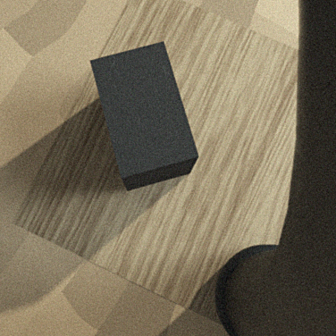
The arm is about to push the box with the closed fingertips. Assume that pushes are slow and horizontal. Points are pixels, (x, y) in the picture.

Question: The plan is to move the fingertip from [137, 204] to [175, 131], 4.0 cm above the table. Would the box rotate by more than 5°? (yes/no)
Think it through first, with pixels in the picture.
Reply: In the picture, it goes mostly up.
The center of mass is at [144, 122].
The push's line passes right of the center of mass.
Pushing up, right of the center of mass, turns it counterclockwise.
Answer: yes
